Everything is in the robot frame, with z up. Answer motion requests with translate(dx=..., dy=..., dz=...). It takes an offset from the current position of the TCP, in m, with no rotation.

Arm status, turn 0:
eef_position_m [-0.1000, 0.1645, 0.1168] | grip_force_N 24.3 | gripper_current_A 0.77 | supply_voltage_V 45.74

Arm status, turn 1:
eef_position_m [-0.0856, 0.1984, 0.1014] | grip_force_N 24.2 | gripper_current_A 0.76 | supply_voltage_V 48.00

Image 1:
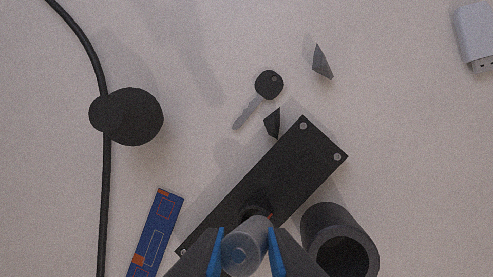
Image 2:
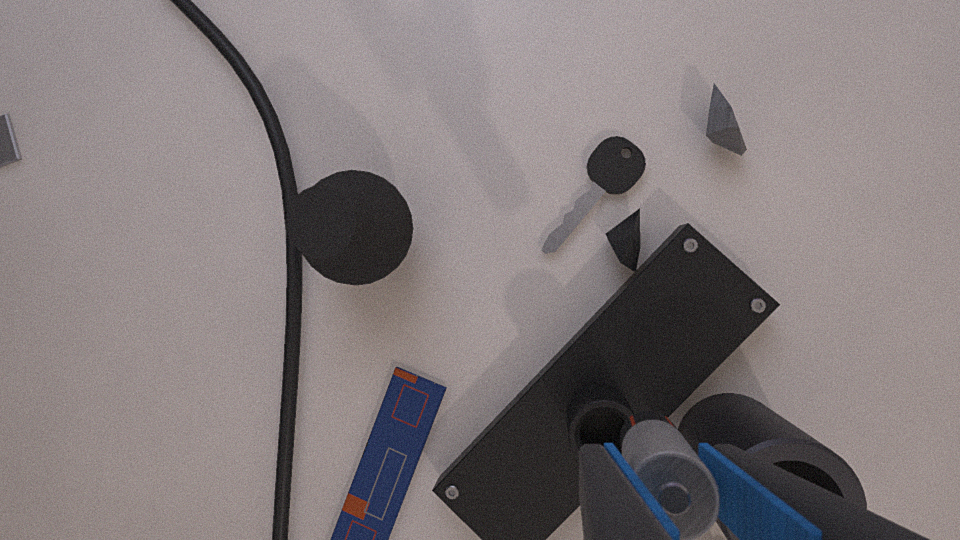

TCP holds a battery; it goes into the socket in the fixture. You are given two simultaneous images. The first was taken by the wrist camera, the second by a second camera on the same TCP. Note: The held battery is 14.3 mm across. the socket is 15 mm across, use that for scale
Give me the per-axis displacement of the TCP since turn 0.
[0.0144, 0.0339, -0.0154]
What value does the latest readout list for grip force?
24.2 N
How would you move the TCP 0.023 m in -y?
translate(dx=0.0000, dy=-0.0230, dz=0.0000)
